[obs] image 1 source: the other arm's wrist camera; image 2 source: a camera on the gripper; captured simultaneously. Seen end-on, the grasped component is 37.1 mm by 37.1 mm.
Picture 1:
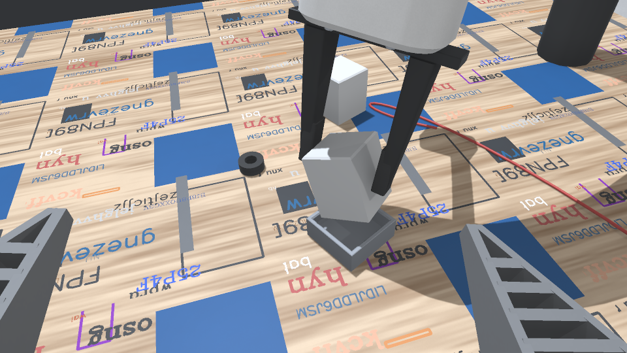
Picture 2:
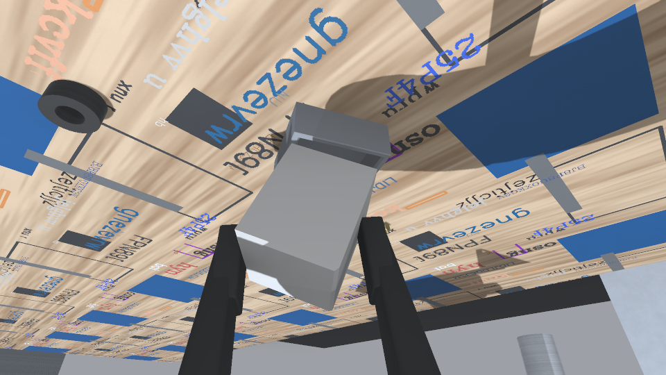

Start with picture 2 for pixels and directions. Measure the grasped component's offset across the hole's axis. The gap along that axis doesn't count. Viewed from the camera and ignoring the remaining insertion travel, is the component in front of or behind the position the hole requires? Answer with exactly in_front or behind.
in_front
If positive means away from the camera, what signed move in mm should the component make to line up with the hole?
+5.3 mm
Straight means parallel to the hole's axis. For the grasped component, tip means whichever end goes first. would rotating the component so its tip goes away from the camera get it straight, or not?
no
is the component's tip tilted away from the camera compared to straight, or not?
yes
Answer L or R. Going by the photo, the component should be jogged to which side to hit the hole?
L
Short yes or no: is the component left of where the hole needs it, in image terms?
No
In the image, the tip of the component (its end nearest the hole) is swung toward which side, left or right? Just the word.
right
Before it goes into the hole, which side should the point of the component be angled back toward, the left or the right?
It should be angled back toward the left.
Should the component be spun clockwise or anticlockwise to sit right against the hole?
clockwise
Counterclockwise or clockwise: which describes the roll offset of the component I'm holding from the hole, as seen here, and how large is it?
Counterclockwise, 18°.
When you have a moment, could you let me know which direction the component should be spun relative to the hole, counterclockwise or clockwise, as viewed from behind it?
Clockwise
